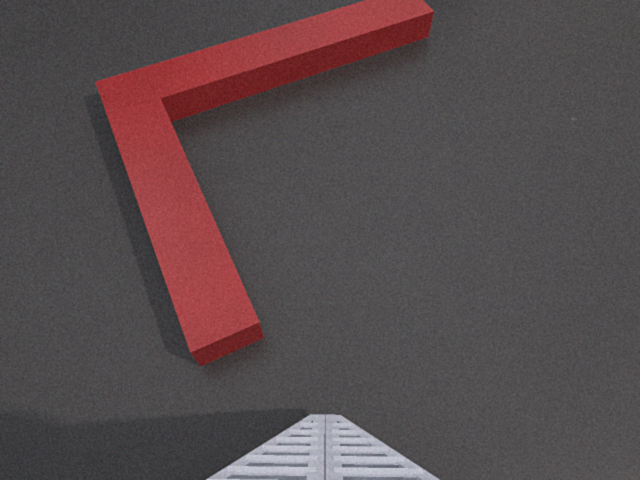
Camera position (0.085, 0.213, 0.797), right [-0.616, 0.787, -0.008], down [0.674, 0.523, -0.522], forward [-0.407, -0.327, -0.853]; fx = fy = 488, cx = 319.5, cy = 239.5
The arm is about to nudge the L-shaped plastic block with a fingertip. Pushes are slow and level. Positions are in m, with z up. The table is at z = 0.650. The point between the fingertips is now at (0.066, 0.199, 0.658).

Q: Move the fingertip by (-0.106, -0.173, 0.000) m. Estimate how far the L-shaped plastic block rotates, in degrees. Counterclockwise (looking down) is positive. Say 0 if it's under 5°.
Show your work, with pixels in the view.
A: The push goes from (325, 434) to (172, 6).
In the view, it goes mostly up.
The center of mass is at (240, 114).
The push's line passes left of the center of mass.
Pushing up, left of the center of mass, turns it clockwise.
Answer: -26

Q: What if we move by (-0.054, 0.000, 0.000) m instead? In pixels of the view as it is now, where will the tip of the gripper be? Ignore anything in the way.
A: (431, 289)
